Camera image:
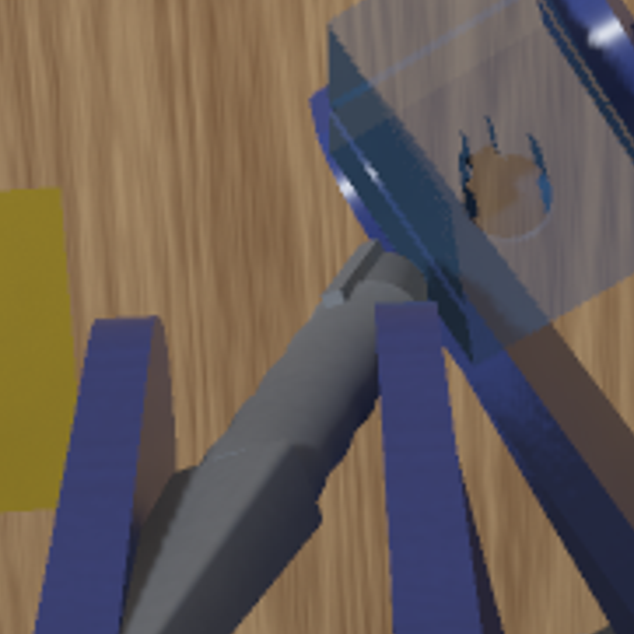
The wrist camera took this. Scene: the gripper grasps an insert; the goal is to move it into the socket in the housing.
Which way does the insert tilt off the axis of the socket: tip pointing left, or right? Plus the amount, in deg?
16° right
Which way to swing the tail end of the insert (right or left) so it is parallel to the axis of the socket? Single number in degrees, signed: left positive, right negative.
-16
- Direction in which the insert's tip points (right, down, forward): [0.28, -0.14, 0.95]
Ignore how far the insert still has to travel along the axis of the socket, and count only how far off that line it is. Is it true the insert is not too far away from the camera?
No
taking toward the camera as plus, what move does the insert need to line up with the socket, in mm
+1.7 mm
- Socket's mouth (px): (508, 198)
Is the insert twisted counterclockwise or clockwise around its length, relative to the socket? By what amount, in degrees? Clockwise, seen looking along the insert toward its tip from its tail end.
9° clockwise
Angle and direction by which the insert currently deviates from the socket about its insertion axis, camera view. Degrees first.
9° clockwise
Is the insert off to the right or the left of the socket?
It's off to the left.
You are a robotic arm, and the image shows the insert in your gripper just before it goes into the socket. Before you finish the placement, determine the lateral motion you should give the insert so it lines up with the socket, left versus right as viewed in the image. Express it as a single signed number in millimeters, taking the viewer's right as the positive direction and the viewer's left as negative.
+8.3 mm
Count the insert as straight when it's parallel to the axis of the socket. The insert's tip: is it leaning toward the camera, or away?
away
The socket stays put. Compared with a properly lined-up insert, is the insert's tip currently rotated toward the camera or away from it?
The tip is rotated 6° away from the camera.
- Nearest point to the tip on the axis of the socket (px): (518, 245)
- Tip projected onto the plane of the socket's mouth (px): (386, 240)
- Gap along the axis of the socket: 7.2 mm
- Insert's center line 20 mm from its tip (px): (297, 423)
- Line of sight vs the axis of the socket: 24°
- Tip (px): (390, 289)
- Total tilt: 17°
